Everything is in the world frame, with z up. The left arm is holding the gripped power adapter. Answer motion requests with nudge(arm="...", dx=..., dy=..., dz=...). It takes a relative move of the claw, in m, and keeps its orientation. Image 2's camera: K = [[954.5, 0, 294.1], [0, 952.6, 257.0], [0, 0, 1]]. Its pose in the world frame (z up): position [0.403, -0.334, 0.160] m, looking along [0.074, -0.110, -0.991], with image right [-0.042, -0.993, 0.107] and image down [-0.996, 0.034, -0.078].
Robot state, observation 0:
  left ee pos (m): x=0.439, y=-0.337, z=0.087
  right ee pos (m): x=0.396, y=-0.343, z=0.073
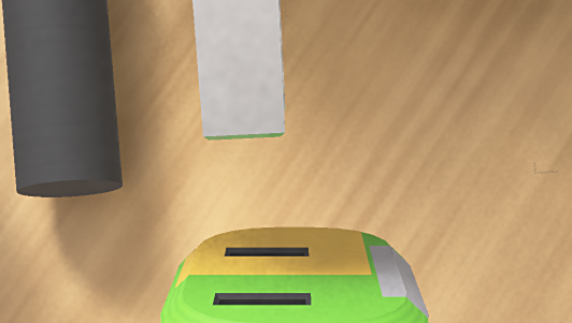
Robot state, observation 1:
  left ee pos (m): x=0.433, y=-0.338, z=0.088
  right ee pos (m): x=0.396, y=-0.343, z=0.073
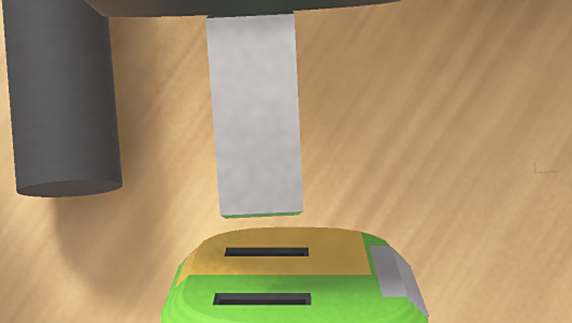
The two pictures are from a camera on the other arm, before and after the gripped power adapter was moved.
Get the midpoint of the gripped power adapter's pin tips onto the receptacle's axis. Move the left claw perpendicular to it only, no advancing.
nudge(arm="left", dx=0.000, dy=0.000, dz=0.000)
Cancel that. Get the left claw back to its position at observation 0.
nudge(arm="left", dx=0.006, dy=0.001, dz=-0.001)
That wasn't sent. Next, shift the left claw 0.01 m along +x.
nudge(arm="left", dx=0.010, dy=0.000, dz=0.000)
